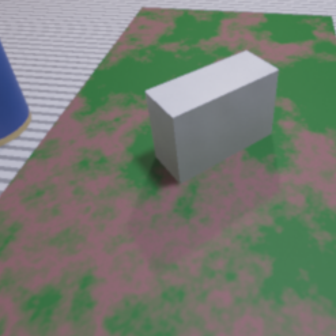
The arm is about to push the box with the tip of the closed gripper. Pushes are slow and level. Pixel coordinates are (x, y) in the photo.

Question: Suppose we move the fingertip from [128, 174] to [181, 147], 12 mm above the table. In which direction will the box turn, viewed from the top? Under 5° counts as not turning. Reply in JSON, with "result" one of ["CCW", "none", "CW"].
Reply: {"result": "none"}

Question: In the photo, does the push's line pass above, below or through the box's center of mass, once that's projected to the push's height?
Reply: Through it

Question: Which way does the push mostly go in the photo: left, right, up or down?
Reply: right
